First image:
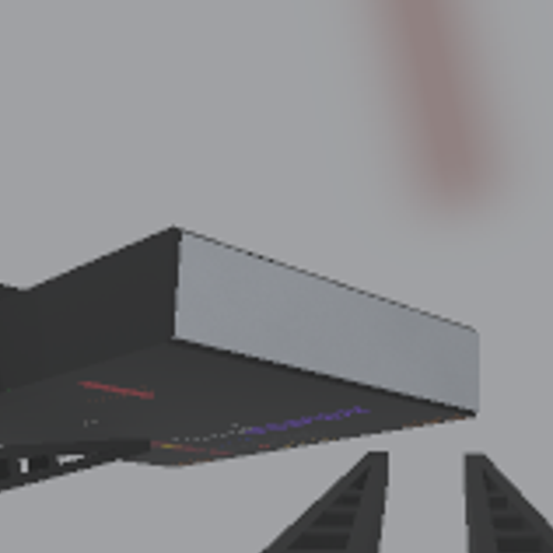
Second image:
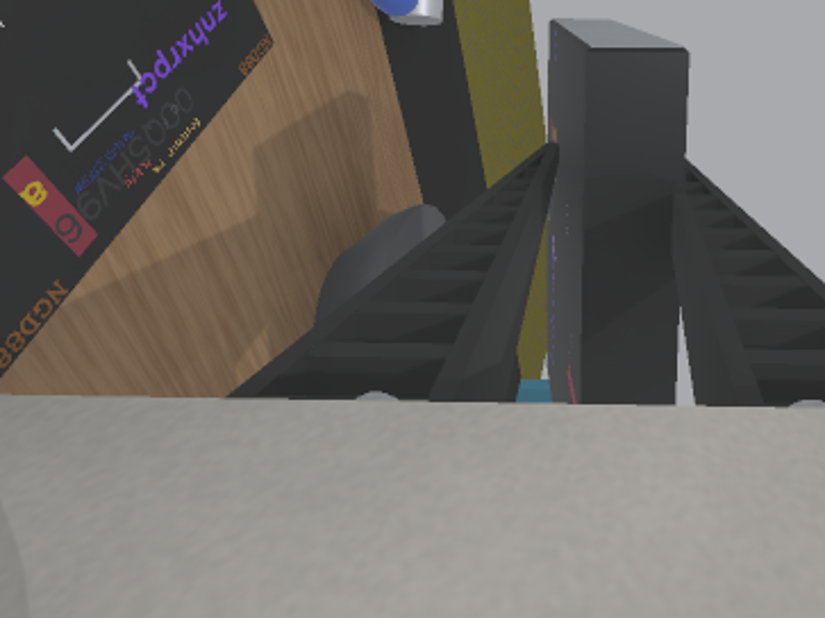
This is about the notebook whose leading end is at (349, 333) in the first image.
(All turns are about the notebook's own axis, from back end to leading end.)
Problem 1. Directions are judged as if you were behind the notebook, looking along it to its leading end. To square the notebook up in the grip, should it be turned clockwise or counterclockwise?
clockwise

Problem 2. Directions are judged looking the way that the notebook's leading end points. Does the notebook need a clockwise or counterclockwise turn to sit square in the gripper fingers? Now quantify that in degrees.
clockwise, 11°

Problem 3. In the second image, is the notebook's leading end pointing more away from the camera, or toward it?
away

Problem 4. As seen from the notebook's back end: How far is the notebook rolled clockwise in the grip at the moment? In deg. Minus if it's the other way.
-11
